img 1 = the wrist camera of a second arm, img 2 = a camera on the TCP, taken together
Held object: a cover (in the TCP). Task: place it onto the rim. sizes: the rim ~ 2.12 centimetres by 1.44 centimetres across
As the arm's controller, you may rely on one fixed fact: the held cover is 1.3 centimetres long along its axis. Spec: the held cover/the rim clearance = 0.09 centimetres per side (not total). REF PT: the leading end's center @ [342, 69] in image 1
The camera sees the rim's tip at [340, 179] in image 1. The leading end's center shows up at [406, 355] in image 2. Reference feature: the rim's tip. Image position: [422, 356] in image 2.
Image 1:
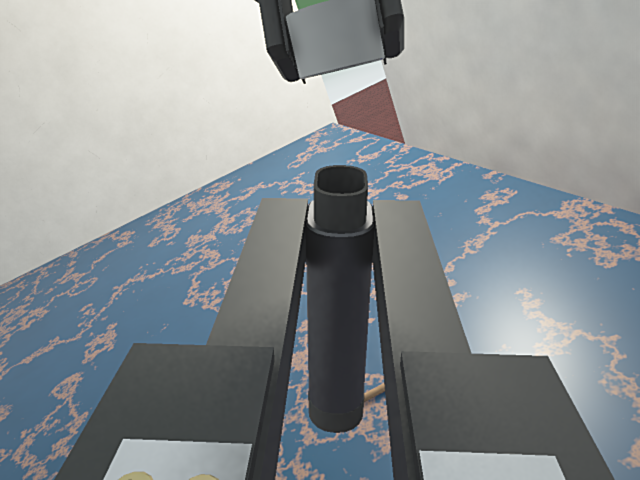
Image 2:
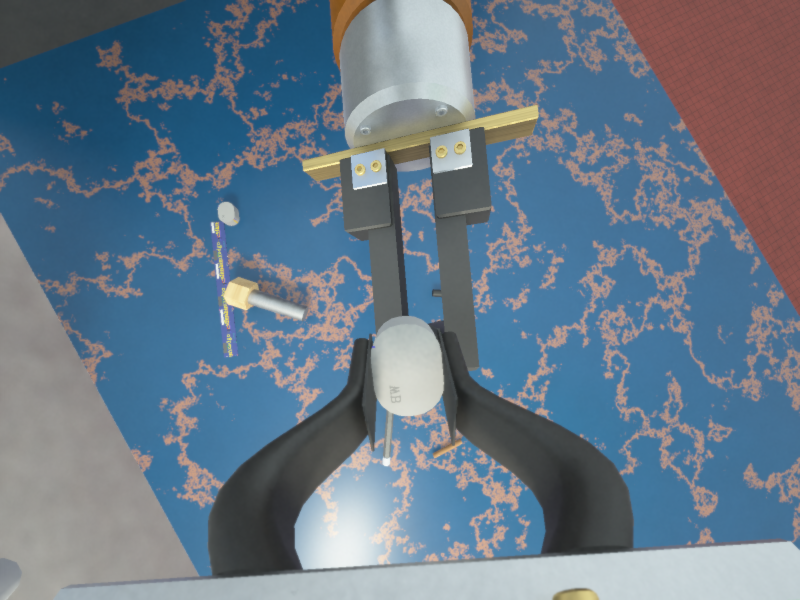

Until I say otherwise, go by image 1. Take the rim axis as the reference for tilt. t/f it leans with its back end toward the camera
false
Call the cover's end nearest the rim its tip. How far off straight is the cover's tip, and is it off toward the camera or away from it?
11°, toward the camera
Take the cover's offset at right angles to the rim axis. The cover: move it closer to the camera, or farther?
Farther
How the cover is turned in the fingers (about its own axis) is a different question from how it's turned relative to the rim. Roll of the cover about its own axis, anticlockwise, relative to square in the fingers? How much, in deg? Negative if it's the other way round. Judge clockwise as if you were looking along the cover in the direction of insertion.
2
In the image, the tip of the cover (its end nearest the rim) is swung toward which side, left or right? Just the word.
right
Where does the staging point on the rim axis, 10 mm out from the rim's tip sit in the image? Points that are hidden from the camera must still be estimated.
[341, 143]
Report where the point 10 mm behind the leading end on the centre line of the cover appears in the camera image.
[333, 23]
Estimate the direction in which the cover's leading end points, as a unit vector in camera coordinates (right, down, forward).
[0.22, 0.92, 0.31]
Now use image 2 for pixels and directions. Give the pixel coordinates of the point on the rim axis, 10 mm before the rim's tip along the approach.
[417, 360]
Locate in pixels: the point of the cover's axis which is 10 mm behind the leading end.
[407, 367]
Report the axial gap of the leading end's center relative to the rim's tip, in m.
0.0293 m
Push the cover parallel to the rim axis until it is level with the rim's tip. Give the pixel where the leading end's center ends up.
[421, 345]
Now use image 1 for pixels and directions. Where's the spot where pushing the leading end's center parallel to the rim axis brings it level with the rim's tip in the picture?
[340, 185]
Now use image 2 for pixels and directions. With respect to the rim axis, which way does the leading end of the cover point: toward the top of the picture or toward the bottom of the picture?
up
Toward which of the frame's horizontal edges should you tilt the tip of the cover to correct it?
Toward the bottom edge
